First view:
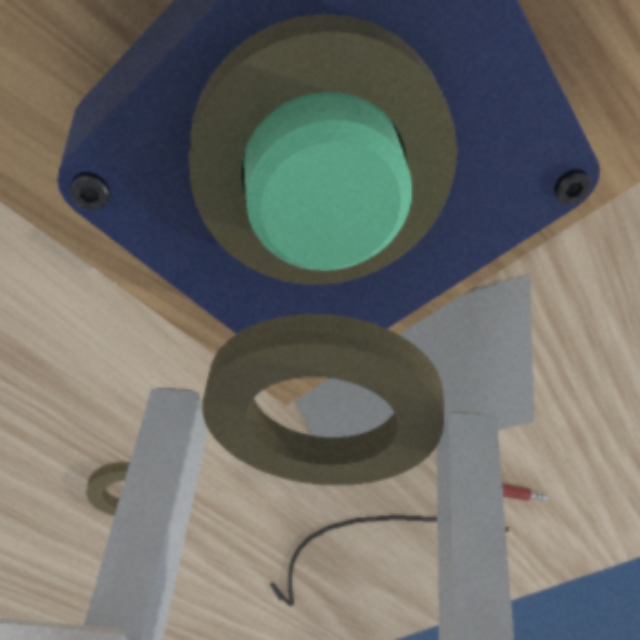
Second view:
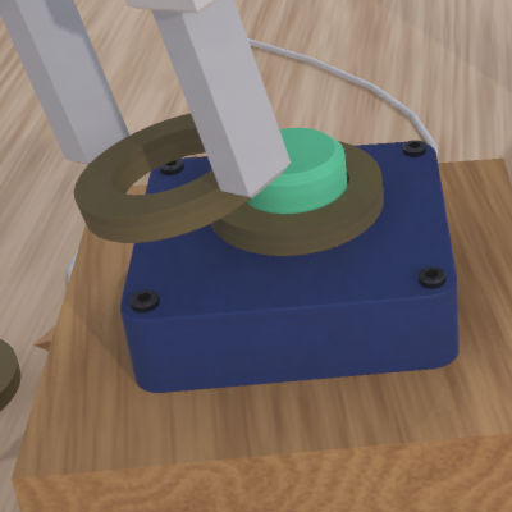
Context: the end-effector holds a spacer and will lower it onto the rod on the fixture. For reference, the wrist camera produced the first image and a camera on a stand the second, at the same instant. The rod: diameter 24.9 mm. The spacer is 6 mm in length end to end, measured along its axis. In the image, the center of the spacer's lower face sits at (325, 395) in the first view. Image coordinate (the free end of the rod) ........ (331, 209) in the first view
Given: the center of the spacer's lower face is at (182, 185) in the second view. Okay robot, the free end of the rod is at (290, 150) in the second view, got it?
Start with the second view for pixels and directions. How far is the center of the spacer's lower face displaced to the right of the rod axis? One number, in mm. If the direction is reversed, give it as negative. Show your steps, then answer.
Leading end at (182, 185), rod at (290, 150)
Gap along the axis ≈ 7.7 mm
Pushed straight on, it lands at (187, 215)
Its miss has a component of 111.1 px to the left
Scale that way ≈ 4.56 px/mm
Offset = 111.1 / 4.56 = 24.4 mm
Answer: -24.4
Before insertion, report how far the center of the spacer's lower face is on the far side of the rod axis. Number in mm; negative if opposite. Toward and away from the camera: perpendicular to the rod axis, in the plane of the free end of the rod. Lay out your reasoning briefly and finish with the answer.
The second view: leading end at (182, 185), rod at (290, 150)
The first view: leading end at (325, 395), rod at (331, 209)
Let g be the gap along the axis, d the offset away from the second view's camera, and s the offset to the right in the second view
s ≈ -24.4 mm
In the second view it looks -4.8 mm out along the axis: 0.86 g + 0.51 d + 0.03 s = -4.8
In the first view it looks 30.5 mm out along the axis: 0.55 g - 0.68 d - 0.49 s = 30.5
Solving: g = 7.7 mm, d = -21.0 mm
Answer: -21.0
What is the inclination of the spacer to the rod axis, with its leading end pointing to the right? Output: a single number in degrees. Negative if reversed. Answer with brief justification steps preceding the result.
Leading end at (182, 185)
10 mm back along its center line: (165, 145)
If it were straight, that would be at (175, 144)
The difference has a component of 9.4 px to the left
At about 4.97 px/mm, that's 9.4 / 4.97 = 1.9 mm
Its back end leans asin(1.9 / 10) = 11° that way, so its leading end points to the right
Answer: 11
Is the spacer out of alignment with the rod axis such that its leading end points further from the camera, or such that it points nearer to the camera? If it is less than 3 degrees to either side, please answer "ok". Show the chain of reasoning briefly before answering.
Leading end at (182, 185)
10 mm back along its center line: (165, 145)
If it were straight, that would be at (175, 144)
The difference has a component of 1.8 px further from the camera
At about 2.41 px/mm, that's 1.8 / 2.41 = 0.7 mm
Its back end leans asin(0.7 / 10) = 4° that way, so its leading end points nearer to the camera
Answer: Nearer
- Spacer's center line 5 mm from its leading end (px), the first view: (322, 418)
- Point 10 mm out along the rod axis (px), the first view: (339, 250)
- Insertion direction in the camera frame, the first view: [-0.11, -0.77, 0.62]
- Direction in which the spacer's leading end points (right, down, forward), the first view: [0.08, -0.83, 0.56]
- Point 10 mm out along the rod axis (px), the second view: (286, 112)
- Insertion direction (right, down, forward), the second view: [0.02, 0.86, 0.51]
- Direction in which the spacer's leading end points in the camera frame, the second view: [0.22, 0.85, 0.48]
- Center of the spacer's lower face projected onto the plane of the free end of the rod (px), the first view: (320, 365)
